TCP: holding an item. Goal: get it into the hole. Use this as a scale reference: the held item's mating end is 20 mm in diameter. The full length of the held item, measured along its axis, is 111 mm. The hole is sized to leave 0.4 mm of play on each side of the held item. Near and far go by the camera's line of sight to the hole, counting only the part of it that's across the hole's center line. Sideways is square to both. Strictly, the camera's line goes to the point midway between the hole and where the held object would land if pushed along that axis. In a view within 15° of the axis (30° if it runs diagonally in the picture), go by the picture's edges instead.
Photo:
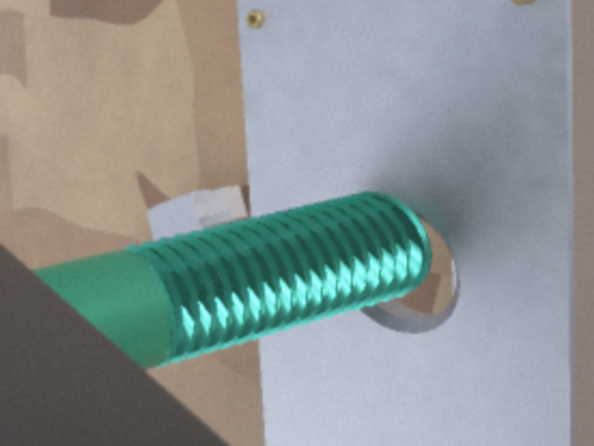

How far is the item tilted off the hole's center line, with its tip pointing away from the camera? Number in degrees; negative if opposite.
-1
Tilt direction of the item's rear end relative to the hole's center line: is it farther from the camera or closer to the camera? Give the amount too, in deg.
1° farther
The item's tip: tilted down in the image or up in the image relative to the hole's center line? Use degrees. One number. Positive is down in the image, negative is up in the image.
0
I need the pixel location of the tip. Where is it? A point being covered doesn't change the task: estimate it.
(383, 242)
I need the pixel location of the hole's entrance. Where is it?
(390, 266)
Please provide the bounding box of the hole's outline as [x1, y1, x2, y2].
[341, 211, 447, 322]
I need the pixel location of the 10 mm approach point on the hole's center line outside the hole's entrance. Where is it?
(350, 277)
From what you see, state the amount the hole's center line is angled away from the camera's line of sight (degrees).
41
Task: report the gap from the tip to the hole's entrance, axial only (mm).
0.3
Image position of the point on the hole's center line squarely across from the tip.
(389, 266)
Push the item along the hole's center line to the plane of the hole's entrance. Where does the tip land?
(384, 242)
